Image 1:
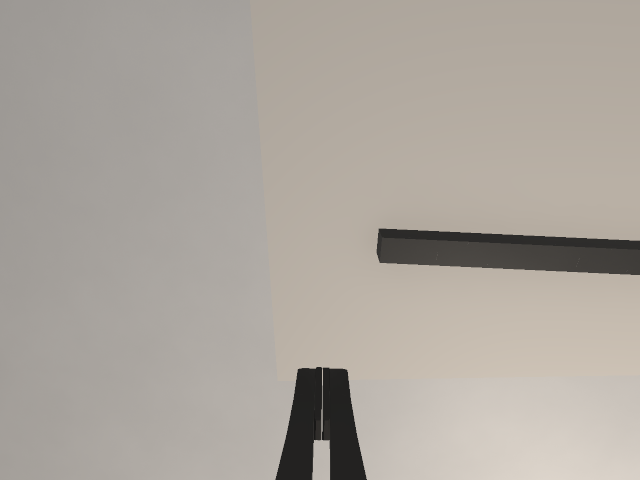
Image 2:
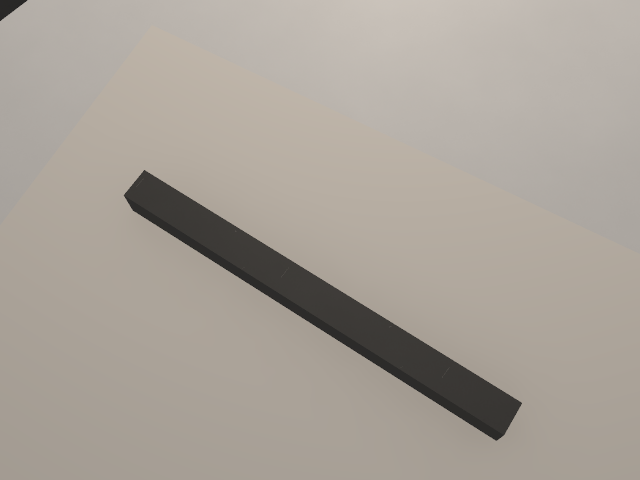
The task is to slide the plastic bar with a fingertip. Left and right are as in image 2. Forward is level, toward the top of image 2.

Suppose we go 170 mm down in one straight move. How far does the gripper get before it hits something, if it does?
All the way
